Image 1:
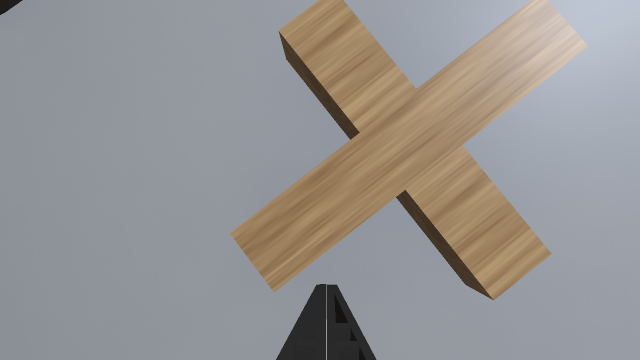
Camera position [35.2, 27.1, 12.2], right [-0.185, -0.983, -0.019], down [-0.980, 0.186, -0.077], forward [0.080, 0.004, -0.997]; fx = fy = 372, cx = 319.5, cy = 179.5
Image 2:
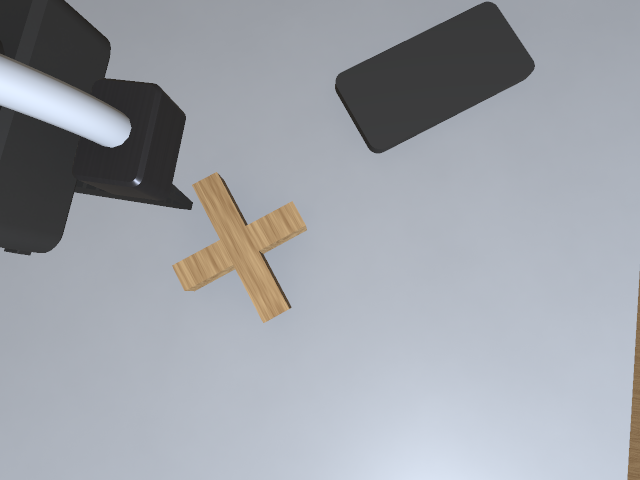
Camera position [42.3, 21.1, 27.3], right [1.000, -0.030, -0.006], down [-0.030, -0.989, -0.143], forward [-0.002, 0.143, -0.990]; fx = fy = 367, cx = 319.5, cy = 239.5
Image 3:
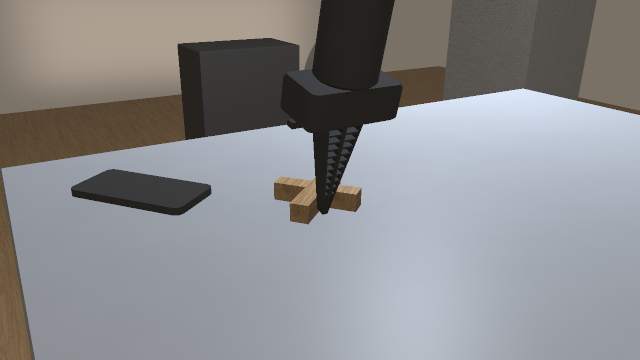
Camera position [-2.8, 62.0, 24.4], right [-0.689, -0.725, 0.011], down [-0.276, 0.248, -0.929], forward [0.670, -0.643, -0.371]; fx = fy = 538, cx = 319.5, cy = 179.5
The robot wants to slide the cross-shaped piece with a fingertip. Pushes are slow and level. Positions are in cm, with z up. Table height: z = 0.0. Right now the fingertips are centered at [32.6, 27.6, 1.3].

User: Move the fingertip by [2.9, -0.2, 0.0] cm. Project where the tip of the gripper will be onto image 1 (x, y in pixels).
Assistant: [313, 200]

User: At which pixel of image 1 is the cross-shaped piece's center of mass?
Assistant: [403, 145]

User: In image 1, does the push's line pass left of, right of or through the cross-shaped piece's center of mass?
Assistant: Left of it

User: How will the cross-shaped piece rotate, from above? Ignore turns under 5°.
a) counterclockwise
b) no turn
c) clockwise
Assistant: c

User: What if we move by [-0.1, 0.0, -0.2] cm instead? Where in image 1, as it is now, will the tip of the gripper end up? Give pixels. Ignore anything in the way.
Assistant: [327, 304]
